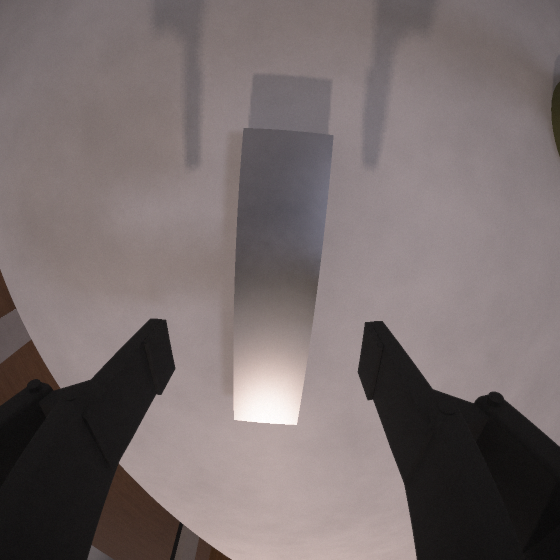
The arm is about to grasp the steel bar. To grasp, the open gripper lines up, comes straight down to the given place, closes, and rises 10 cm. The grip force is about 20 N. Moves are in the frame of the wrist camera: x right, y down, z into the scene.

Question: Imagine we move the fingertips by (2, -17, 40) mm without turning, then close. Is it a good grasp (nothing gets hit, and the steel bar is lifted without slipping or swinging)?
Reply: Yes.
